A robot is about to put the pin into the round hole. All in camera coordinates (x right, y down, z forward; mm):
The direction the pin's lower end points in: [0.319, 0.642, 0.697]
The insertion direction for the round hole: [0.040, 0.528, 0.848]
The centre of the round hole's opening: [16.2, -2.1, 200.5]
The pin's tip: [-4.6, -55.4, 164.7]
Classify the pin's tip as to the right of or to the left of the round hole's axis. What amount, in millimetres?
18.5 mm left
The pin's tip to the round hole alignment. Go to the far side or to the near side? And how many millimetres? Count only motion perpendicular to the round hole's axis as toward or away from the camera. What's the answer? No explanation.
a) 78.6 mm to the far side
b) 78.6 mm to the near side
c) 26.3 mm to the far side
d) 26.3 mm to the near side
d
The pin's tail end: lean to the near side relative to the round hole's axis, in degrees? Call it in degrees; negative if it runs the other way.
-11
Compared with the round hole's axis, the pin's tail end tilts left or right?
left
